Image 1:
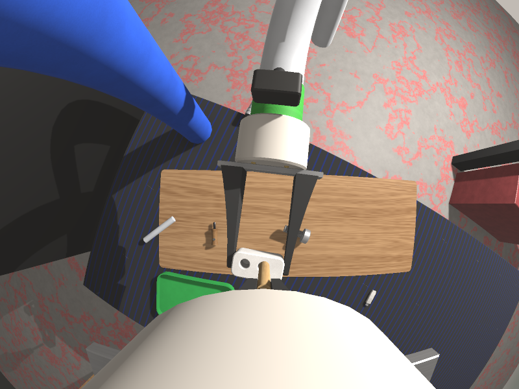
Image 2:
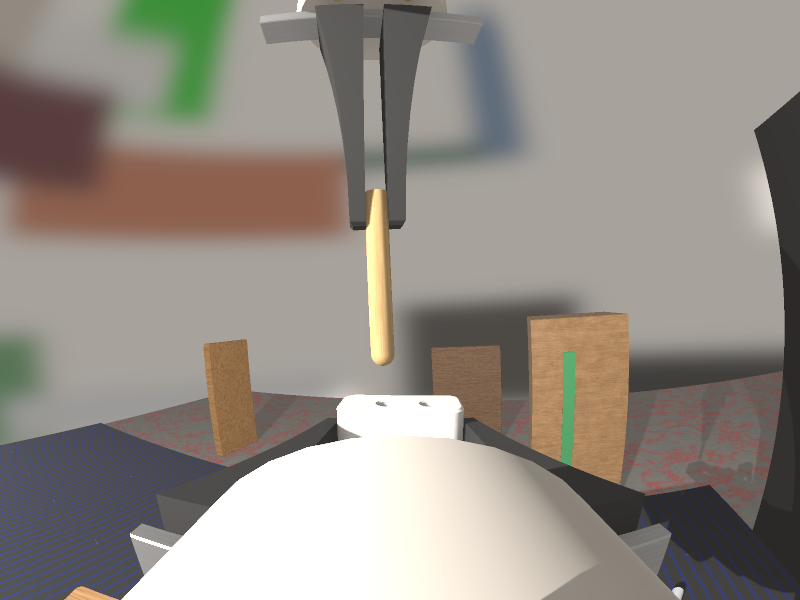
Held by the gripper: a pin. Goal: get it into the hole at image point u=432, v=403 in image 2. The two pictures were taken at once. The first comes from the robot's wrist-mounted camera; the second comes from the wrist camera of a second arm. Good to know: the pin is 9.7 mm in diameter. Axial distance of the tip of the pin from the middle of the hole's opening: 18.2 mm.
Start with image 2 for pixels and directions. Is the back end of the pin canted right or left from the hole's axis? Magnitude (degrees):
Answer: left, 2°
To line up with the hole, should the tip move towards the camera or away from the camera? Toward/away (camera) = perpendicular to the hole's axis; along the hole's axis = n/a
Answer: away
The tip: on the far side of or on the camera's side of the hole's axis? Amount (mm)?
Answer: camera's side, 7.1 mm
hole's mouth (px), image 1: [244, 264]
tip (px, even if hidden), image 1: [264, 265]
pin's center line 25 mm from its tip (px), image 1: [264, 271]
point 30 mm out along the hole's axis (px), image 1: [240, 271]
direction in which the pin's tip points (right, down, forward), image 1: [0.02, 0.05, 1.00]
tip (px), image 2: [383, 365]
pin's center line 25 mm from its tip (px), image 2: [380, 305]
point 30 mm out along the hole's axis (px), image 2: [432, 335]
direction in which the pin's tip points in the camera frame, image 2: [0.04, 1.00, -0.01]
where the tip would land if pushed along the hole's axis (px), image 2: [383, 407]
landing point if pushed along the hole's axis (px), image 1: [265, 260]
